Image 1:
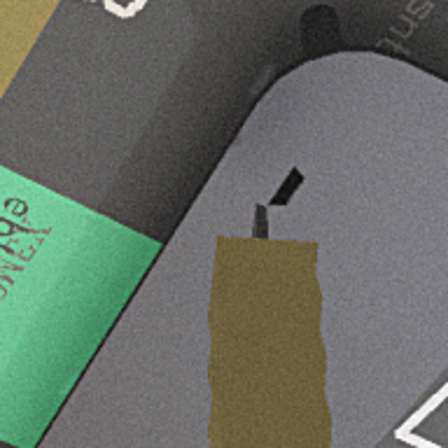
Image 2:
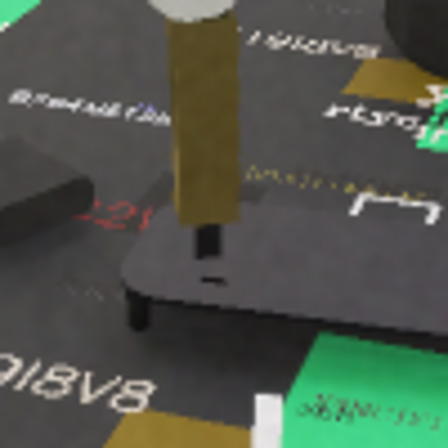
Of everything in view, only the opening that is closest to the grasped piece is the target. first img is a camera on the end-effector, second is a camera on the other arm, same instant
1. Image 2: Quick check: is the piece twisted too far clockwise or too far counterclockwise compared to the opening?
counterclockwise

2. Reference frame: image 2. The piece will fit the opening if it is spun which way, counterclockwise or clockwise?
clockwise

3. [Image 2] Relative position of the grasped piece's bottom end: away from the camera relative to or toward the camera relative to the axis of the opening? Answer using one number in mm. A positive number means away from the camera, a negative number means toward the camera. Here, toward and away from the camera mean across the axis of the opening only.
-5

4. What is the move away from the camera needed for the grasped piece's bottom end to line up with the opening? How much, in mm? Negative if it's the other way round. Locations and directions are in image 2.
5

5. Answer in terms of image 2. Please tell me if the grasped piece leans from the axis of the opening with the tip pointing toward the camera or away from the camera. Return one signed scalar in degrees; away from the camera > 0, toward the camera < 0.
2.1
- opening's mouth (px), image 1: (288, 189)
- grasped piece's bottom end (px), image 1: (259, 220)
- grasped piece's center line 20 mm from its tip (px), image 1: (263, 330)
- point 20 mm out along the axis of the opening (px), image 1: (300, 292)
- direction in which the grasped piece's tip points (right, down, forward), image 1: [0.01, -0.77, 0.63]
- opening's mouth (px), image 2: (213, 280)
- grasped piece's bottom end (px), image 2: (207, 256)
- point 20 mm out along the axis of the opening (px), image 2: (211, 200)
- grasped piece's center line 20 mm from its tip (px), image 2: (205, 173)
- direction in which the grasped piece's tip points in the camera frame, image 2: [-0.03, 0.77, 0.63]
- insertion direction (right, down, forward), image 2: [-0.02, 0.79, 0.61]
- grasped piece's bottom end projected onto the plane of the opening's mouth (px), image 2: (209, 291)
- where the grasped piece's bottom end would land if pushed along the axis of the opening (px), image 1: (255, 176)
